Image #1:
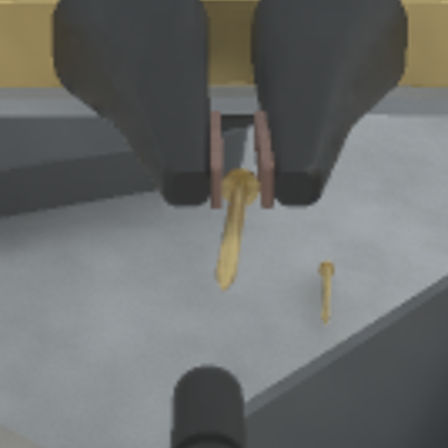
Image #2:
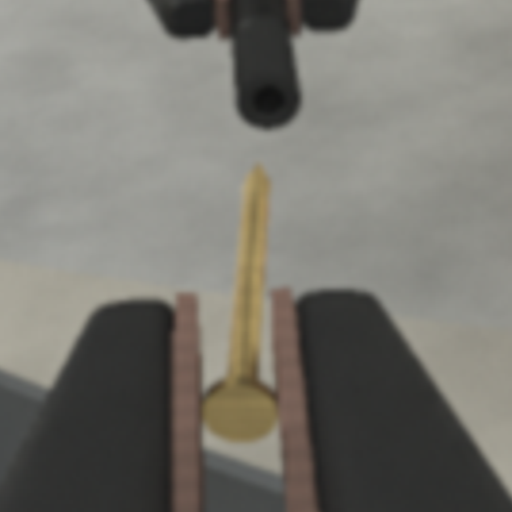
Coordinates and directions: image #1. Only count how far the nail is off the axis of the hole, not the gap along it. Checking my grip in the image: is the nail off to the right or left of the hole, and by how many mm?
Right, 1.6 mm

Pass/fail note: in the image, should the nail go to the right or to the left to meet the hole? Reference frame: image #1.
To the left

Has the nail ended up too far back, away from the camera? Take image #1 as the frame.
No

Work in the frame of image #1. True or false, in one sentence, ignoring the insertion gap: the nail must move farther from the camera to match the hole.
True, it must move farther from the camera.

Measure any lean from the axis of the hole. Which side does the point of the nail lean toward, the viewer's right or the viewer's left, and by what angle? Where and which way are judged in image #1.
The viewer's left, 5°
